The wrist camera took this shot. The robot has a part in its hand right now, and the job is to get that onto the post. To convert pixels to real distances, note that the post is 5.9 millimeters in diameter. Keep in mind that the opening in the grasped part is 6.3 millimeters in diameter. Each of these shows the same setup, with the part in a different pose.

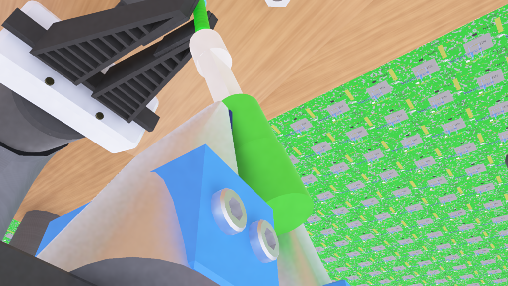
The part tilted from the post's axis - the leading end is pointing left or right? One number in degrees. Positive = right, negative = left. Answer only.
-8
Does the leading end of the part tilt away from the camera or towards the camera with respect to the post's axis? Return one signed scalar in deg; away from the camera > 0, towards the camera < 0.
-5
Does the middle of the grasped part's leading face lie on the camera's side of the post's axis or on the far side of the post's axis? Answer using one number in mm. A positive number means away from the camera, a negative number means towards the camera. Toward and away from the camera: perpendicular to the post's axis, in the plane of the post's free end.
-1
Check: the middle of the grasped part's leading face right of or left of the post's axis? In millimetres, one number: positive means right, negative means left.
0

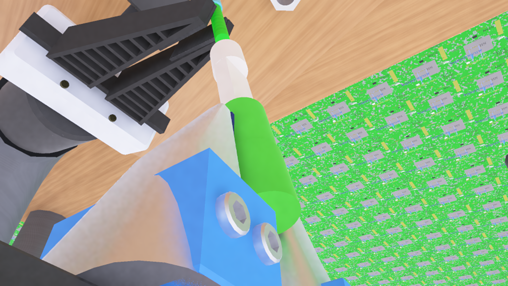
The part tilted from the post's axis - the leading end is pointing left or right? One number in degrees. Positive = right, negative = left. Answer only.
0
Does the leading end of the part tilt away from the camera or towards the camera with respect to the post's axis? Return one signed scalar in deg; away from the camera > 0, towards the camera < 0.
0
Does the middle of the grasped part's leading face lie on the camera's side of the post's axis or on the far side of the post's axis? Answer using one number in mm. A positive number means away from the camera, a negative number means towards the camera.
0
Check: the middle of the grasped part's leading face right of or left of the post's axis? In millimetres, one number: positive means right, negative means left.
0

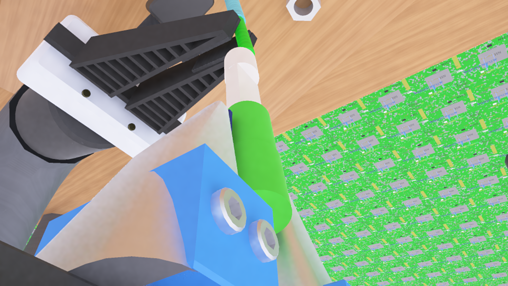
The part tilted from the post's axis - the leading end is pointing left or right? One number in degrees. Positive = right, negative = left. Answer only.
3
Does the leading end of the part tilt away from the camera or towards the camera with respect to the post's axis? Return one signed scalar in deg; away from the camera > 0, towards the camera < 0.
3
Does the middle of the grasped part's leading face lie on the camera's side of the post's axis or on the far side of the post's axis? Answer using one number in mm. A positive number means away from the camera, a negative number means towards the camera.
-2
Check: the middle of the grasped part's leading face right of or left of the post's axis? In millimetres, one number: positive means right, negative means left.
-4

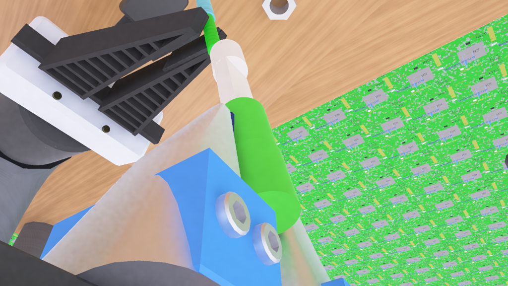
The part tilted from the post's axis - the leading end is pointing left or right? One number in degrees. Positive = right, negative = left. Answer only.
1
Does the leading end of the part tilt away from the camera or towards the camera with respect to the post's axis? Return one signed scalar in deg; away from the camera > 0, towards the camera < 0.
-1
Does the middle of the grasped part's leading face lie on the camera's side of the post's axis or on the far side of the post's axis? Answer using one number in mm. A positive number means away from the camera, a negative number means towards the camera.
-2
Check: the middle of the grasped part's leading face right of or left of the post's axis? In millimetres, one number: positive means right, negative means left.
4

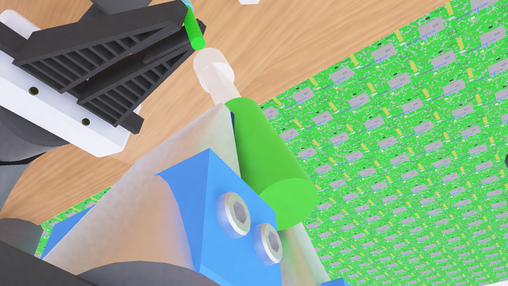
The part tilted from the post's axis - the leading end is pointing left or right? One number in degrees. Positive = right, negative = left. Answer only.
-3
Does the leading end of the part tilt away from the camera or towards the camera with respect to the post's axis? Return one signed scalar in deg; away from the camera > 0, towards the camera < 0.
5
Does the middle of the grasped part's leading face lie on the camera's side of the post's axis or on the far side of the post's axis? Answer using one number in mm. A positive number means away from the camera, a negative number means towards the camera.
0
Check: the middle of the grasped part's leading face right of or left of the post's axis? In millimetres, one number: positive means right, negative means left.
1
